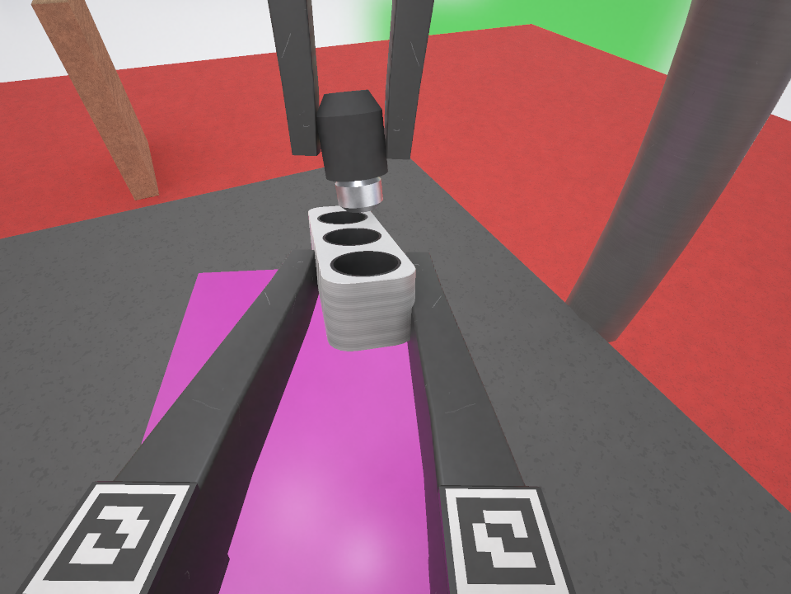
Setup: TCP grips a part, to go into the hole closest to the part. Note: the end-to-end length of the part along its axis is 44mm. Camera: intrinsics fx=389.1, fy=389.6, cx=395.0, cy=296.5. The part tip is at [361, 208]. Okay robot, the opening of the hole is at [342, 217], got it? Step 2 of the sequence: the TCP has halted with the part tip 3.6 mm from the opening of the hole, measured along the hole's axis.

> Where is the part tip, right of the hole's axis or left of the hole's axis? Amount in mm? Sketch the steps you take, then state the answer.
Tip at [361, 208], hole at [342, 217]
Gap along the axis ≈ 3.6 mm
Pushed straight in, it lands at [361, 216]
Its miss has a component of 19.3 px right
Scale that way ≈ 2.36 px/mm
Offset = 19.3 / 2.36 = 8.2 mm
=> Right, 8.2 mm

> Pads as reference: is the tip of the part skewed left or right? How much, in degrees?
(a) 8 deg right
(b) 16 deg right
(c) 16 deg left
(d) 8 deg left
a

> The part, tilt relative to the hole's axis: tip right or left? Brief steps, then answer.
Tip at [361, 208]
30 mm back along its center line: [351, 131]
If it were straight, that would be at [358, 130]
The difference has a component of 7.0 px left
At about 2.59 px/mm, that's 7.0 / 2.59 = 2.7 mm
Its back end leans asin(2.7 / 30) = 5° that way, so its tip points right
=> Right

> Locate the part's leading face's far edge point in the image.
[361, 203]

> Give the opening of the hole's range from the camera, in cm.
17.0 cm

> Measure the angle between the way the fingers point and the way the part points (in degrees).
9 deg

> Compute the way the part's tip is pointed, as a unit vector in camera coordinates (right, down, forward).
[0.09, 0.87, 0.49]
